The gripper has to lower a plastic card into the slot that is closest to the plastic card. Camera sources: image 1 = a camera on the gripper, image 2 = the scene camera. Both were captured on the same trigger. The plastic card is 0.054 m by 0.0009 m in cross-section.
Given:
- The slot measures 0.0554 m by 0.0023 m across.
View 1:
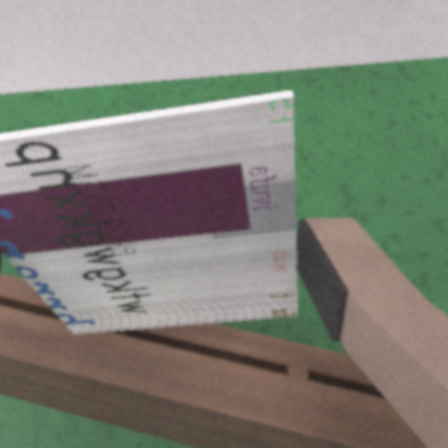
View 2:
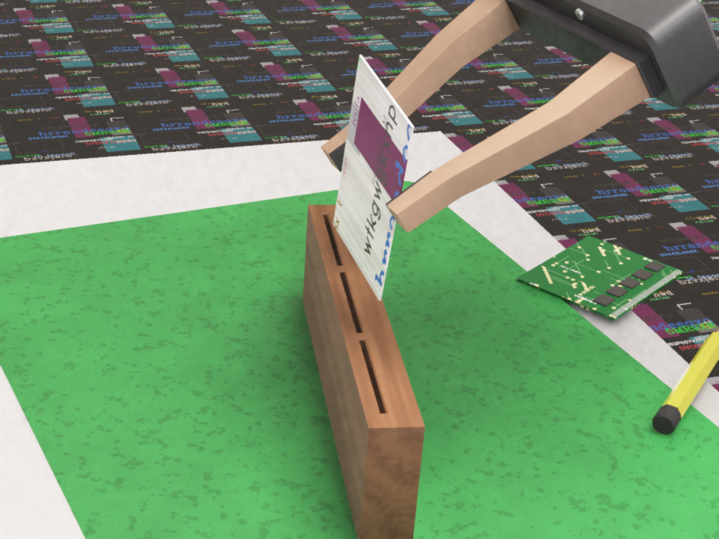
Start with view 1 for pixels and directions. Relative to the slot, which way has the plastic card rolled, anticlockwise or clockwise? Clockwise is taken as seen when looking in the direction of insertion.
Anticlockwise
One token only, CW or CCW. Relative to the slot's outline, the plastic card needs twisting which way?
CW
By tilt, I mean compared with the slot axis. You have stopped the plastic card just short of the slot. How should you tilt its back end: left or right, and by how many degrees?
Right, 11.1°
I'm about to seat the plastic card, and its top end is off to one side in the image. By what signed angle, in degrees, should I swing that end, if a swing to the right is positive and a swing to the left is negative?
11.1°
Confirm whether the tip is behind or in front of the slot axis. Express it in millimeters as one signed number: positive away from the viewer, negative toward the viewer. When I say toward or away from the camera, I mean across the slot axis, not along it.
-1.2
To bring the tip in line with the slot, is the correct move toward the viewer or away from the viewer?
Away
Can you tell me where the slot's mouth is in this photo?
[181, 343]
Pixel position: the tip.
[181, 323]
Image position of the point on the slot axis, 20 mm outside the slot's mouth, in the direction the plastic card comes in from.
[185, 318]
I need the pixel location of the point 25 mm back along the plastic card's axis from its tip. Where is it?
[164, 285]
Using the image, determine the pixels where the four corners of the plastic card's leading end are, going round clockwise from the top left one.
[79, 330], [290, 312], [291, 316], [79, 333]
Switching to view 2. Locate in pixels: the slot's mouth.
[350, 300]
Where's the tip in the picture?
[356, 261]
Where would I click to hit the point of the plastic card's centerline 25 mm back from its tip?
[364, 214]
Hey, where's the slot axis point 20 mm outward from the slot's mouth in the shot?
[353, 259]
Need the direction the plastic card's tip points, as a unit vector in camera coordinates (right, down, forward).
[-0.14, 0.78, 0.61]
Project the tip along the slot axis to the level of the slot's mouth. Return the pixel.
[353, 300]
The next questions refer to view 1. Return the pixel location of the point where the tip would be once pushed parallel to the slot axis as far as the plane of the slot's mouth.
[178, 347]
